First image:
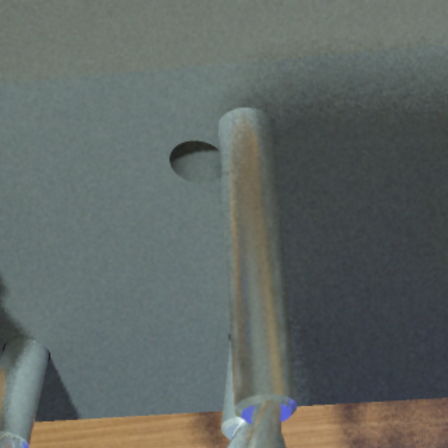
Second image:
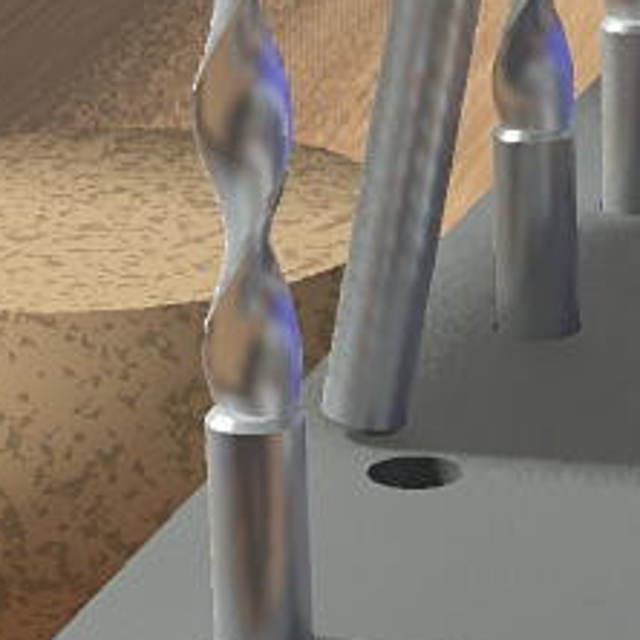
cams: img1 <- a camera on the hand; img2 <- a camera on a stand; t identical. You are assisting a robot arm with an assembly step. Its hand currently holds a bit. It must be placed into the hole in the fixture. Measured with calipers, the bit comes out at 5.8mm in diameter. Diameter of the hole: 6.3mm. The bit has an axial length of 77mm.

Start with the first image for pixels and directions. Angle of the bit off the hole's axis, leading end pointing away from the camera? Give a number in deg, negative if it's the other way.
-7.8

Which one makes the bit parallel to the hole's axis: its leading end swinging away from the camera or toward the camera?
away

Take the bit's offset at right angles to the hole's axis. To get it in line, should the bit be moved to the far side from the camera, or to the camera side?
To the far side from the camera, 7.3 mm.

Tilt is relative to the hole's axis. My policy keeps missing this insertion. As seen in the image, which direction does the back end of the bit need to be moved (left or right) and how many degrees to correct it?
Left, 8.0 degrees

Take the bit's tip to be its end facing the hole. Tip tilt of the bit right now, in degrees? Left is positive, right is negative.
+8.0°
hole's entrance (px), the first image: [198, 162]
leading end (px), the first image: [245, 122]
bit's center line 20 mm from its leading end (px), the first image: [256, 281]
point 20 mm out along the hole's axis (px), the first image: [179, 299]
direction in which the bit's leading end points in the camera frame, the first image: [-0.11, -0.89, 0.44]
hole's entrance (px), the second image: [414, 472]
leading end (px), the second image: [362, 423]
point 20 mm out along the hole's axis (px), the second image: [405, 184]
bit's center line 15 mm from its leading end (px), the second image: [398, 215]
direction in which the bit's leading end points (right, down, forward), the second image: [-0.10, 0.96, 0.27]
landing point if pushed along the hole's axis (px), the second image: [362, 431]
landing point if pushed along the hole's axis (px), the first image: [245, 118]
